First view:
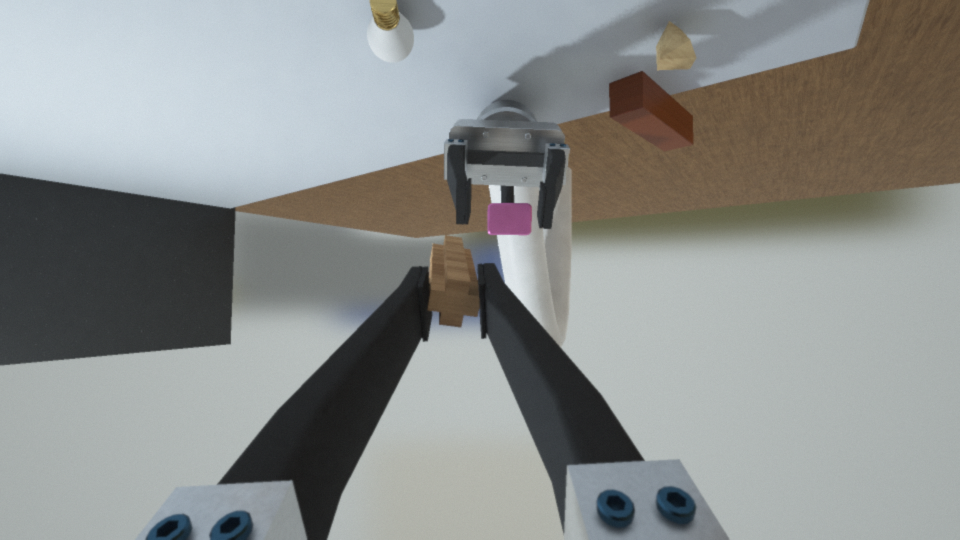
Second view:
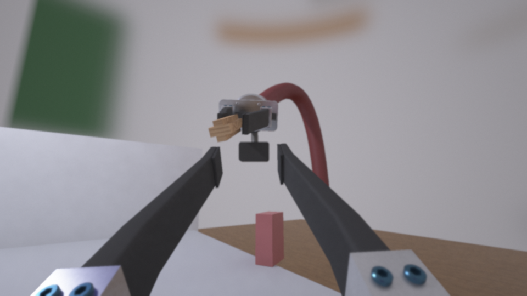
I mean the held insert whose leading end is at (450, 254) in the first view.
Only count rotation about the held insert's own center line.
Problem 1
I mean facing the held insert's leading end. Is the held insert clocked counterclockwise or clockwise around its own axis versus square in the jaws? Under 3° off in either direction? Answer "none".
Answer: counterclockwise

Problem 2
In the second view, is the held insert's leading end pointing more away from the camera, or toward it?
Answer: toward
